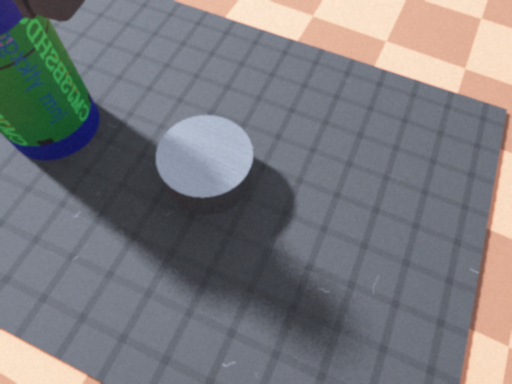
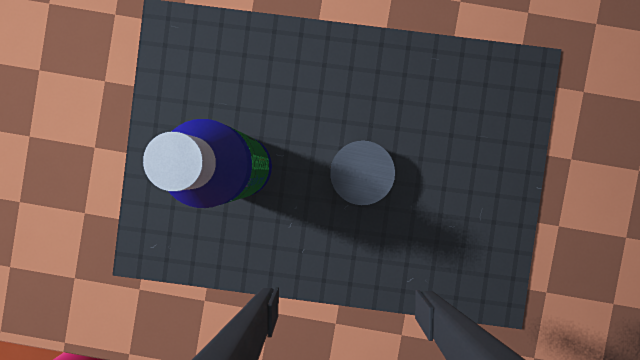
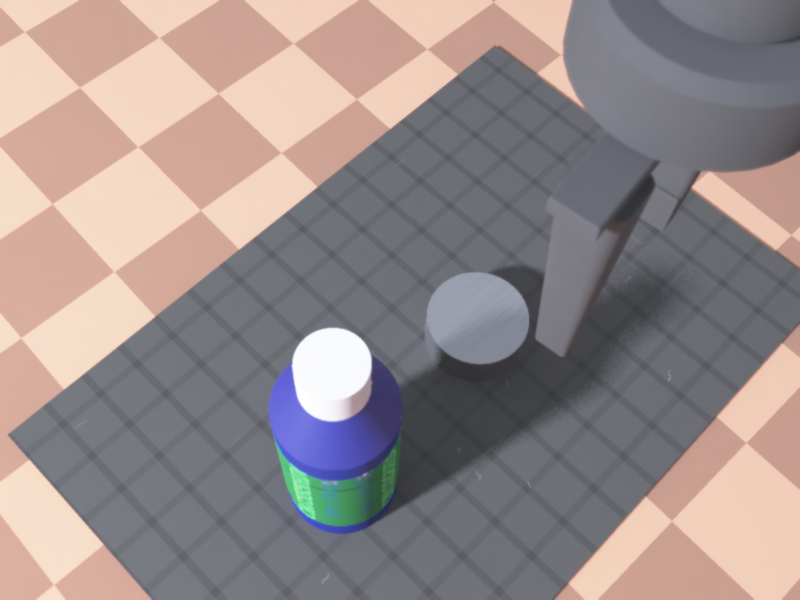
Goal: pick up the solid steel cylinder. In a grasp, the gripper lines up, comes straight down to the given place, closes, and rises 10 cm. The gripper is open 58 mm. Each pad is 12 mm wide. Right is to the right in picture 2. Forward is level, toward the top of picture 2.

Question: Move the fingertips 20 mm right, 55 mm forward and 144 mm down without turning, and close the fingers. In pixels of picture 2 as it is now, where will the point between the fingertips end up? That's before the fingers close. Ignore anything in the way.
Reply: [360, 172]

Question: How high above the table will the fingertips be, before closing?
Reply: 10 mm

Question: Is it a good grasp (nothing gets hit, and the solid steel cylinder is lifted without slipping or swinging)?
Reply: Yes
